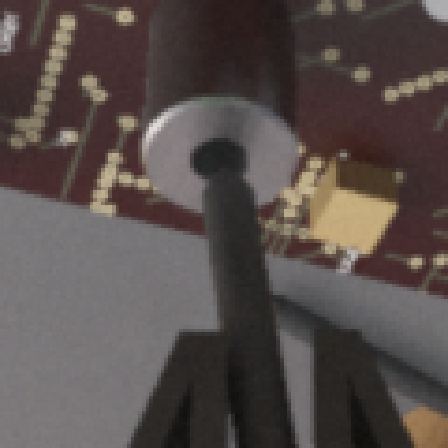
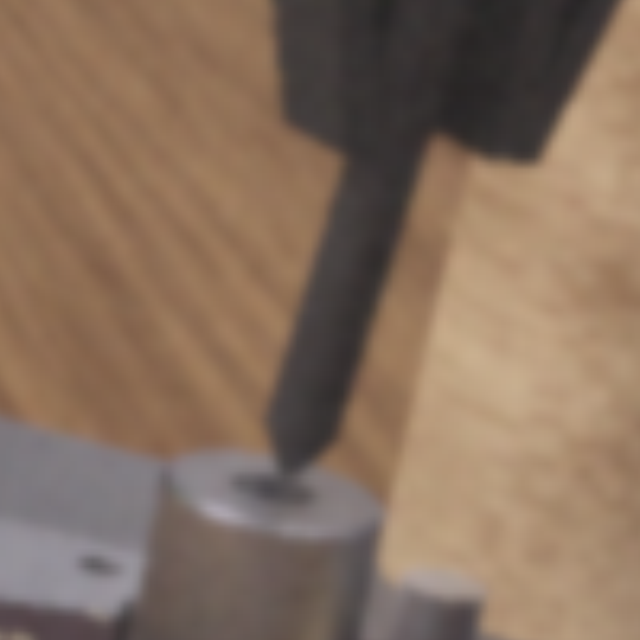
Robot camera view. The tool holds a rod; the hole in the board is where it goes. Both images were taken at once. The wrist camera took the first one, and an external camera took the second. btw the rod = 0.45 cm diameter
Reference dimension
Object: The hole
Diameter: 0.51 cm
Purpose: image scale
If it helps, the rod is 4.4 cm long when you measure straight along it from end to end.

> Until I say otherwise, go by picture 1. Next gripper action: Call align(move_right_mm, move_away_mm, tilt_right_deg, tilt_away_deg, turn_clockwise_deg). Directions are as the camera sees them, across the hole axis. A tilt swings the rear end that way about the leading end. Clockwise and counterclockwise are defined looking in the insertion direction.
align(-0.4, -0.4, -7, 0, 0)
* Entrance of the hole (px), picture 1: (220, 161)
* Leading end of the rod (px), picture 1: (224, 173)
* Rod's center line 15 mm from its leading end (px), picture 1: (245, 308)
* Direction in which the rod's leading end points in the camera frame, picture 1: [-0.13, -0.79, 0.60]
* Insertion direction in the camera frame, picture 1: [-0.02, -0.79, 0.61]
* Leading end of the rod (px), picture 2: (287, 473)
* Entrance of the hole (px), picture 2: (274, 489)
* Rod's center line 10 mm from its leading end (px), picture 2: (338, 309)
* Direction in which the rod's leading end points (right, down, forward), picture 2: [-0.27, 0.94, 0.22]
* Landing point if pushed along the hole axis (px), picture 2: (283, 491)
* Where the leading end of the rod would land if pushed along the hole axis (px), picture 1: (224, 164)
